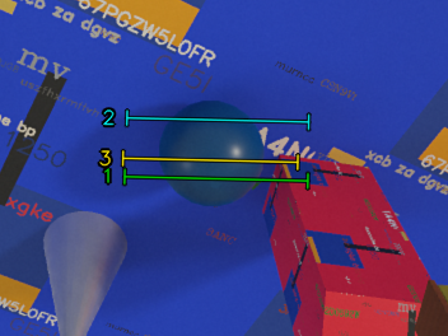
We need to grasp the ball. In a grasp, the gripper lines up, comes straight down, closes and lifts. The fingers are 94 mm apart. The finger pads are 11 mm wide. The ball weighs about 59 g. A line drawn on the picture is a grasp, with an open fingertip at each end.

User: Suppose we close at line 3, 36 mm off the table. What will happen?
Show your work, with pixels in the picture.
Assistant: Open fingertips: (123, 158) and (297, 162)
Way in: clear.
The fingers overlap it by 22 mm from their tips.
Width at the pads: 54 mm
Once gripped, the pads press on it about 10° from head-on.
Weight: about 59 g
Center of mass: (211, 152), 1 mm horizontally from the middle of where it's gripped
The pads can hold that.
Answer: It's held firmly, and lifts cleanly.
